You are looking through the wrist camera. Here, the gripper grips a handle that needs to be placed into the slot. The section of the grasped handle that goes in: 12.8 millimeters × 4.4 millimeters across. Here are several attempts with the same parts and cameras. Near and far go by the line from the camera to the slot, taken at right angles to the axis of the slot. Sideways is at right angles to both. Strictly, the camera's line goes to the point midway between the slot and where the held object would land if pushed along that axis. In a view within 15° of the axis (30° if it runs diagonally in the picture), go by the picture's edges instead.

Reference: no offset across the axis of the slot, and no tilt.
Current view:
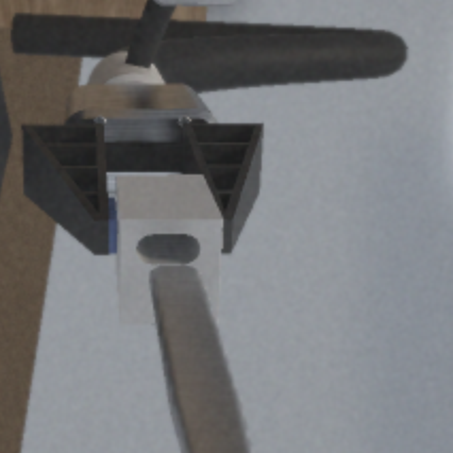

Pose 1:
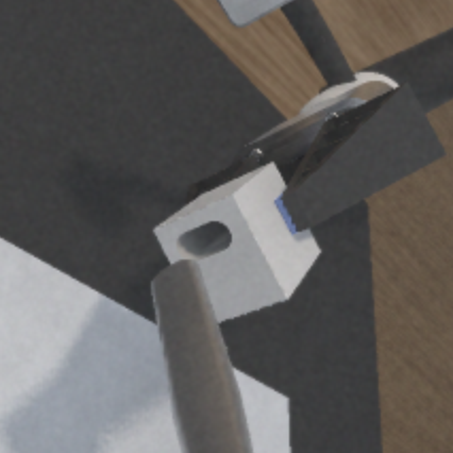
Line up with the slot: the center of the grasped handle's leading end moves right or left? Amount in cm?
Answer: 0.0 cm

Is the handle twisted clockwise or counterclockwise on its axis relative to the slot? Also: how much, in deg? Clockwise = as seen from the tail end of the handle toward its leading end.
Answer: 1° clockwise

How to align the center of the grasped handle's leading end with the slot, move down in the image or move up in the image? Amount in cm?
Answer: 0.1 cm up

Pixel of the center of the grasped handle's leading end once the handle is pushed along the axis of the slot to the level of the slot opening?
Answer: [202, 243]

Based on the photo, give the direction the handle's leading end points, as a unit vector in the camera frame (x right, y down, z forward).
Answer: [-0.02, -0.28, 0.96]

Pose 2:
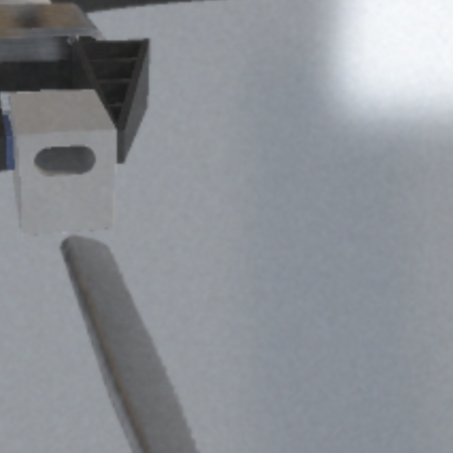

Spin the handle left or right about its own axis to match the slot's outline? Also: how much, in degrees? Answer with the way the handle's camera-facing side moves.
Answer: 19° left

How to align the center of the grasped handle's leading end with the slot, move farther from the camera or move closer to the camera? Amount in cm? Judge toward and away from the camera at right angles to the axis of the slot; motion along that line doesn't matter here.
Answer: 0.9 cm closer

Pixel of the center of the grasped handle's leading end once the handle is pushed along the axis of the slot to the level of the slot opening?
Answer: [67, 190]

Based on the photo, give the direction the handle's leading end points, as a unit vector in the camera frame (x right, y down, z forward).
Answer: [-0.22, -0.36, 0.91]

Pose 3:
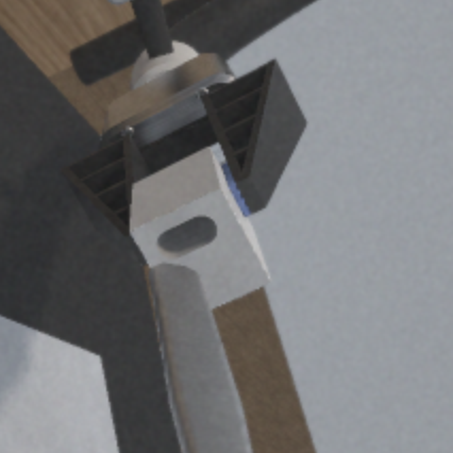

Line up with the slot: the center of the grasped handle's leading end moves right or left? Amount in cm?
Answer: 0.4 cm right

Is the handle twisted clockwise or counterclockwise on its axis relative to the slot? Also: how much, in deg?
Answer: 39° clockwise

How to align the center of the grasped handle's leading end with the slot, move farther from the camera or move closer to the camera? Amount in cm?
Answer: 0.2 cm closer

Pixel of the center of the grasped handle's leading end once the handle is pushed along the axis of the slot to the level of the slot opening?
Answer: [171, 246]

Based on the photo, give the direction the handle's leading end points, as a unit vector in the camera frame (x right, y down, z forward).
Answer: [-0.02, -0.28, 0.96]

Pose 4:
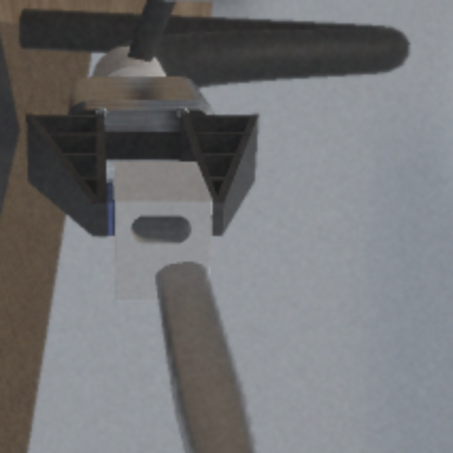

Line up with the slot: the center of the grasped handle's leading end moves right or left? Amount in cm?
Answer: 0.3 cm left

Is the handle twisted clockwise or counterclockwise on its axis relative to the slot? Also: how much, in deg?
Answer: 10° counterclockwise

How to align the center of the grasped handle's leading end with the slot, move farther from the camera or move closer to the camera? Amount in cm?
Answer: 0.1 cm closer

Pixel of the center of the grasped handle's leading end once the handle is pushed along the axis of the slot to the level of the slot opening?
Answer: [170, 229]

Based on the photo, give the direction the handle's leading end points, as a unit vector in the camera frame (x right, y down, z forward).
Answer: [0.00, -0.28, 0.96]

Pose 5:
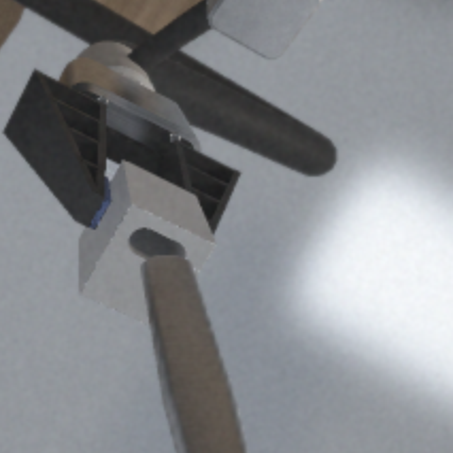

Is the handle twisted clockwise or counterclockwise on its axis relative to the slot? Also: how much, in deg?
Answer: 28° counterclockwise

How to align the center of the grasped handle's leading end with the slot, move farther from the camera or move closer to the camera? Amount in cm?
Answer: 0.6 cm farther

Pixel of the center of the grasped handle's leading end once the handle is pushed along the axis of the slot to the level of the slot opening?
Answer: [156, 228]

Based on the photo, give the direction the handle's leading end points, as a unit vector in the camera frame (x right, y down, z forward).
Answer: [-0.03, -0.30, 0.95]

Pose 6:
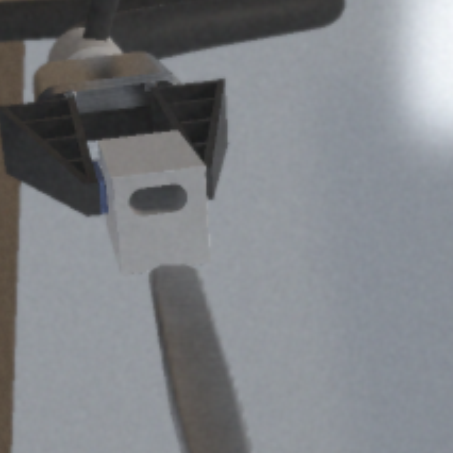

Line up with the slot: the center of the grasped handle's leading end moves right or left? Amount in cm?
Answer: 0.4 cm right

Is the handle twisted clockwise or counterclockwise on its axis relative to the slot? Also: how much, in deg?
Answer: 6° clockwise

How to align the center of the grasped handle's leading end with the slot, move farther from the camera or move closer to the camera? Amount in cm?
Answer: 0.6 cm closer

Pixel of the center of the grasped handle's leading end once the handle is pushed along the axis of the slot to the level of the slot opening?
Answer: [152, 222]

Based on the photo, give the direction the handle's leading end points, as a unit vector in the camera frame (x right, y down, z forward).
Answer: [-0.02, -0.28, 0.96]
